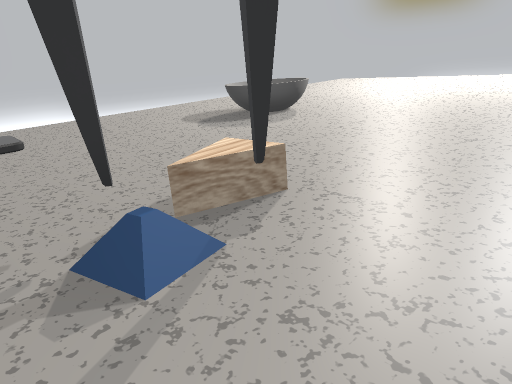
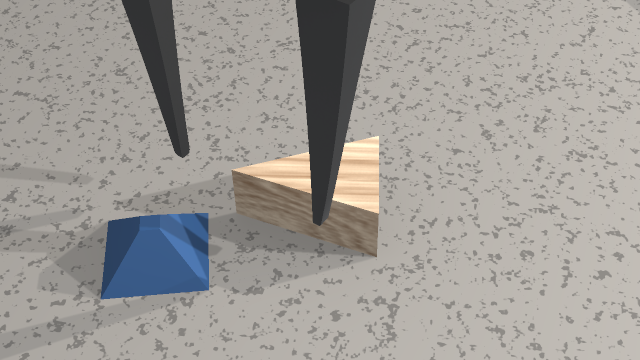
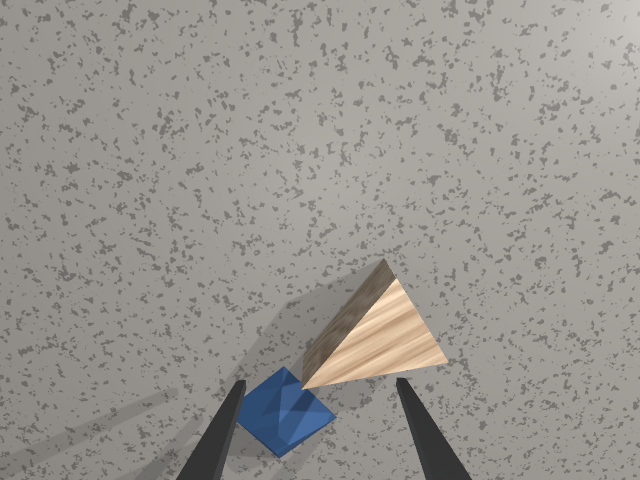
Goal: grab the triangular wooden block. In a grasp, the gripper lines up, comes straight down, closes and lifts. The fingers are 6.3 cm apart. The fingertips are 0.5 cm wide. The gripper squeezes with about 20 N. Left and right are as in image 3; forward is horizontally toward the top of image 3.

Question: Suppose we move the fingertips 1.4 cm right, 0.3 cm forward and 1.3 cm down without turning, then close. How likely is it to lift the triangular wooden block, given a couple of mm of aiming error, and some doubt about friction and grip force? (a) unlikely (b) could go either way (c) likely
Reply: c

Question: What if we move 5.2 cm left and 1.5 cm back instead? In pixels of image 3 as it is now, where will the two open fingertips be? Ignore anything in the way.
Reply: (127, 413) and (273, 411)

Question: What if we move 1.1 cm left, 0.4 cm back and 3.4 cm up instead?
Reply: (191, 464) and (385, 460)
